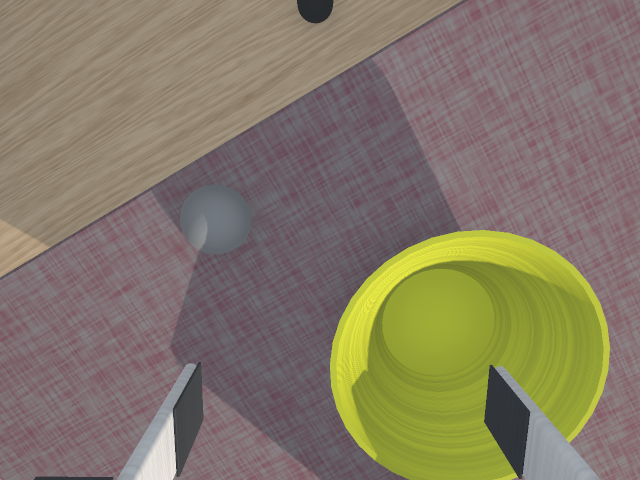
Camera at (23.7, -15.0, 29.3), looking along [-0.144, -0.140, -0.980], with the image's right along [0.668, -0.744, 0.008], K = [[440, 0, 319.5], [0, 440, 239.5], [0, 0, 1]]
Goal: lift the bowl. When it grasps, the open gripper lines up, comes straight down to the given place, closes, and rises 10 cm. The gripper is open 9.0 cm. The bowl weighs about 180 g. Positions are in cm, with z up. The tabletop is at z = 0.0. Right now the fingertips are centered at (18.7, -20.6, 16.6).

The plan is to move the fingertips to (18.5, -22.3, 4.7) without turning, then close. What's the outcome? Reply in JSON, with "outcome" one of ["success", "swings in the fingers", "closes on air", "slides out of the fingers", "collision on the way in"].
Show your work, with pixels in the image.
Open fingertips: (273, 302) and (426, 303)
Their height above the table: 4.7 cm
Way in: clear.
The fingers overlap it by 2.1 cm from their tips.
Width at the pads: 2.4 cm
Once gripped, the pads press on it about 20° from head-on.
Weight: about 180 g
Center of mass: (449, 338), 7.0 cm horizontally from the middle of where it's gripped
That's more twist than the pads can resist.
Answer: {"outcome": "swings in the fingers"}

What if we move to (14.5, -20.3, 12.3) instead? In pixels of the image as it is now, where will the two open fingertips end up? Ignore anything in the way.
(158, 400) and (371, 402)

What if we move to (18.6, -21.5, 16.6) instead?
(220, 410) and (501, 412)

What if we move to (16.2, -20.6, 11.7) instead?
(195, 368) and (403, 370)

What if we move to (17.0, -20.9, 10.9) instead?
(215, 352) and (415, 354)

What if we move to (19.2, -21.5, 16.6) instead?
(233, 395) and (517, 397)

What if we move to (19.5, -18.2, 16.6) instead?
(155, 324) and (449, 327)

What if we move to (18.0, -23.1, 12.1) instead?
(264, 379) and (475, 381)

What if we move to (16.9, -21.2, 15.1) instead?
(193, 412) and (444, 414)
